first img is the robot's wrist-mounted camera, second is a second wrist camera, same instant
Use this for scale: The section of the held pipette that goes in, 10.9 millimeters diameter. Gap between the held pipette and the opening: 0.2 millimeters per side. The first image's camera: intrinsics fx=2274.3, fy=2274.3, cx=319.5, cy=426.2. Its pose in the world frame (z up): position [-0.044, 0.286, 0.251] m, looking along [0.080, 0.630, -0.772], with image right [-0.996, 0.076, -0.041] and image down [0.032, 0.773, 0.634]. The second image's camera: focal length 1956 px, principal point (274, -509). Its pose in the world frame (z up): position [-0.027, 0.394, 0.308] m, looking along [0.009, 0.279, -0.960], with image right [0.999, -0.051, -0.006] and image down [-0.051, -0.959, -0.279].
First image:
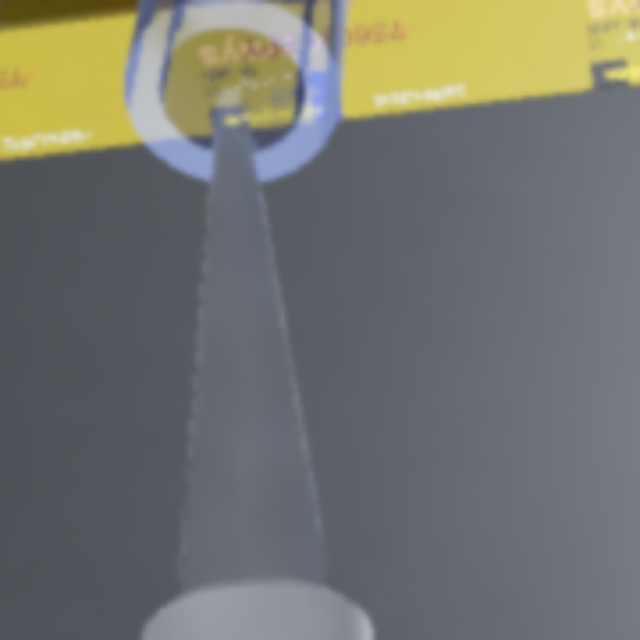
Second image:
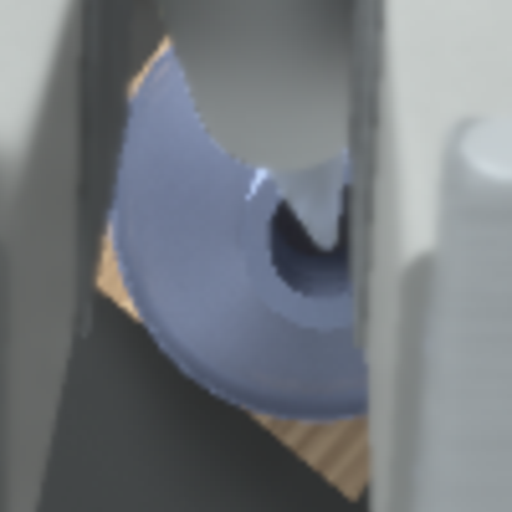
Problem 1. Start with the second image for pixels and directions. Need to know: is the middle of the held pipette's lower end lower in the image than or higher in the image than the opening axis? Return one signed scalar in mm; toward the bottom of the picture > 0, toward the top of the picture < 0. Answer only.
-0.1
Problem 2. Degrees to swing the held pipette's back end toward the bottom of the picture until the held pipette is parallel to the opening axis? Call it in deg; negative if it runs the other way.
+20
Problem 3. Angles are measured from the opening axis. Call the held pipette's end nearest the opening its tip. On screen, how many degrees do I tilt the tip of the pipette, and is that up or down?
20°, up
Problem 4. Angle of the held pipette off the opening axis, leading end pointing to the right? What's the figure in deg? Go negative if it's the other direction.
+5
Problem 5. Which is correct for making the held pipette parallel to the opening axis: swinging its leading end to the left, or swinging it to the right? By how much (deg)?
left, 5 degrees
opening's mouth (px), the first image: (232, 92)
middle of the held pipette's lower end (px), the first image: (230, 97)
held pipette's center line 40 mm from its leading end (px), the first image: (253, 559)
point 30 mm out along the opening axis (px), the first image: (200, 325)
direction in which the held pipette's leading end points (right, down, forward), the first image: [-0.06, -0.86, 0.51]
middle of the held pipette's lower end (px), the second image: (325, 238)
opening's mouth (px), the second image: (324, 238)
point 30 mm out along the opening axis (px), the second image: (331, 269)
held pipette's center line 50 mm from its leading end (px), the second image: (280, 57)
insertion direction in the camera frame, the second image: [0.01, 0.28, 0.96]
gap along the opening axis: 0.5 mm
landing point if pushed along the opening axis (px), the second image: (325, 237)
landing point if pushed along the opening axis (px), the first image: (231, 93)
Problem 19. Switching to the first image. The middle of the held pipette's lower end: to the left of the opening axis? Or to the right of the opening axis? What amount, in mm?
left, 0.1 mm
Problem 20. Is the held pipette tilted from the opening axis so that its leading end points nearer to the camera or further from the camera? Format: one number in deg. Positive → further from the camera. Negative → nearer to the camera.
-19
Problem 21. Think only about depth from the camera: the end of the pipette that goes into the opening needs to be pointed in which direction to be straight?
Away from the camera
